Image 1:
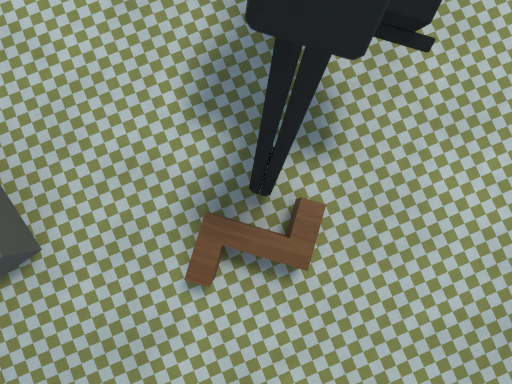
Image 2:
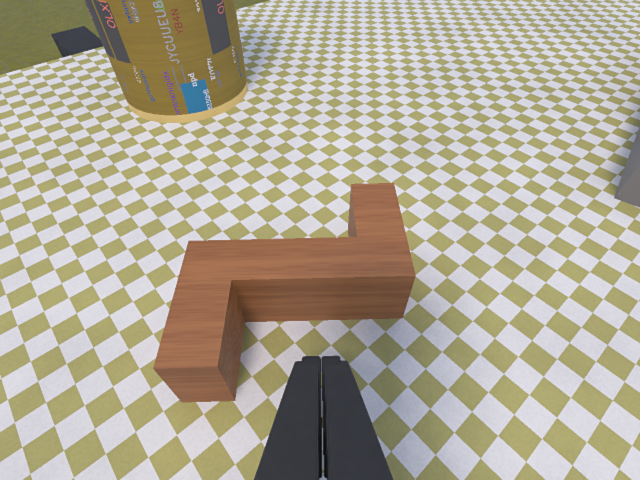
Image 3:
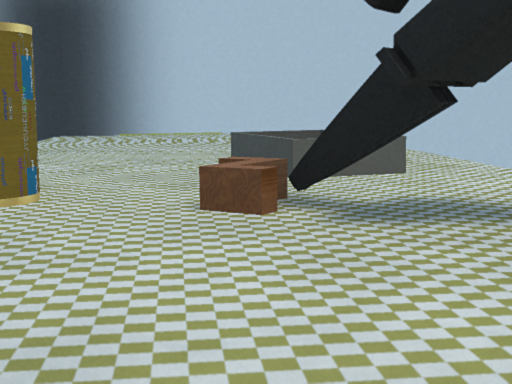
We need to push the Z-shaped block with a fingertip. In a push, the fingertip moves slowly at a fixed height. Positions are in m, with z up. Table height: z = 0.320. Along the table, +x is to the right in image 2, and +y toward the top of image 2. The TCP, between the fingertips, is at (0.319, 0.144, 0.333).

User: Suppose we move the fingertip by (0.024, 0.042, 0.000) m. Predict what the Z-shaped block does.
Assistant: It slides, and turns counterclockwise by about 20° (seen from above).

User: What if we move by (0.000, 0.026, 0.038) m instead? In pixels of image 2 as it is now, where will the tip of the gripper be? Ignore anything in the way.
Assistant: (320, 210)
